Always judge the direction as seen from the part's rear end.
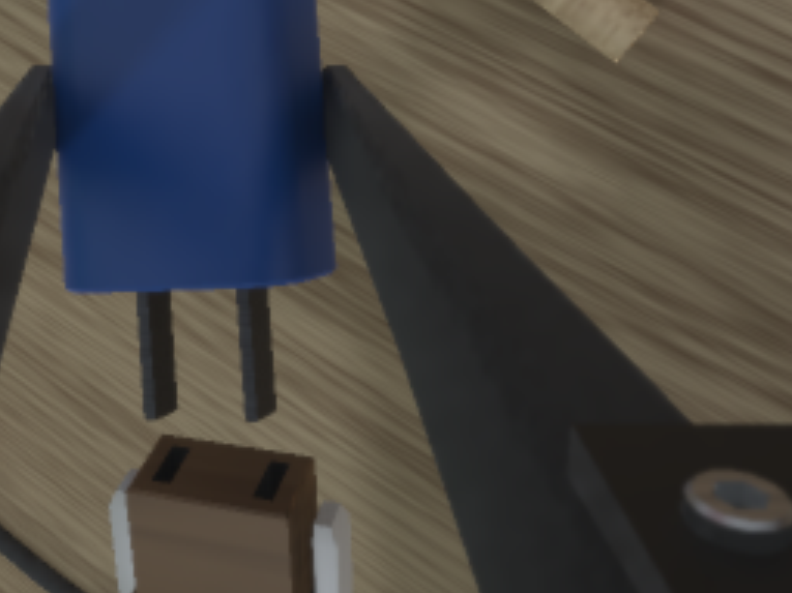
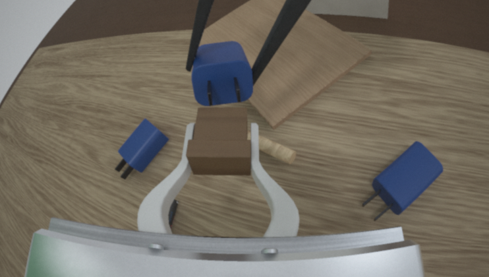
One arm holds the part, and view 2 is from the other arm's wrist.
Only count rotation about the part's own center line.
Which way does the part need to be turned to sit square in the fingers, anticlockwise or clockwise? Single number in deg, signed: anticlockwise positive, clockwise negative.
25
